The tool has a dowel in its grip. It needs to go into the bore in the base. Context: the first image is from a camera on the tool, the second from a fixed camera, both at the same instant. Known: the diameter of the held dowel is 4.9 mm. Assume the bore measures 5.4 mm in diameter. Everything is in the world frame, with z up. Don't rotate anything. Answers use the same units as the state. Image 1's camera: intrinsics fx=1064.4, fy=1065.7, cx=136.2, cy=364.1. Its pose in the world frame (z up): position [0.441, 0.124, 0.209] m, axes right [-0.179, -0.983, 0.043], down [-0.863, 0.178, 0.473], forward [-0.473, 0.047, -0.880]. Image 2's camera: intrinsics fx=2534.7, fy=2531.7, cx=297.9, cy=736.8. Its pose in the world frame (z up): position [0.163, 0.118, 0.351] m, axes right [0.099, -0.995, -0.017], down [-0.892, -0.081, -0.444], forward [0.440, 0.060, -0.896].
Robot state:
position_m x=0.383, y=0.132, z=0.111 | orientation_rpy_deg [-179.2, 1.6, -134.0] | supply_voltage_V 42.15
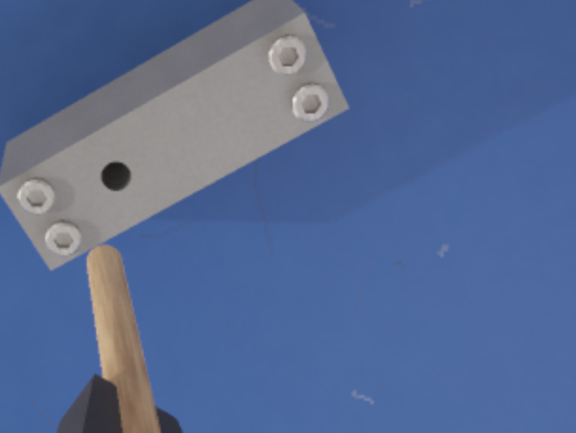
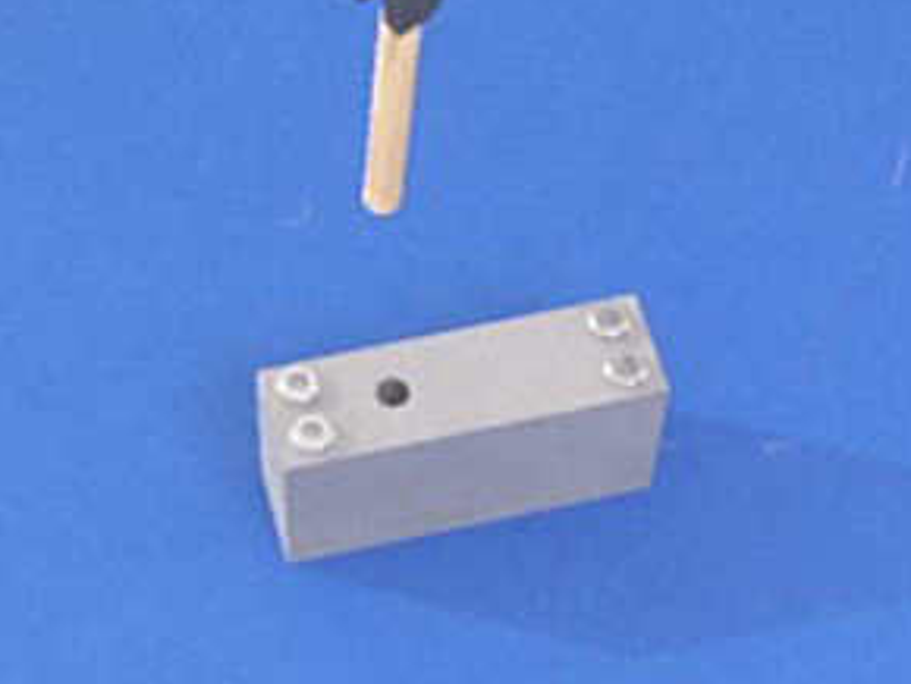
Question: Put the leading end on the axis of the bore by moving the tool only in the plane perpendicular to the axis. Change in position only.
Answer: x=-0.002, y=-0.002, z=0.000

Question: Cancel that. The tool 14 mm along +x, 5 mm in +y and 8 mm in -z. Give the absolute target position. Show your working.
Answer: Now at x=0.383, y=0.132, z=0.111
Move by x=0.014, y=0.005, z=-0.008
x: 0.383 + 0.014 = 0.397
y: 0.132 + 0.005 = 0.137
z: 0.111 - 0.008 = 0.103
Answer: x=0.397, y=0.137, z=0.103
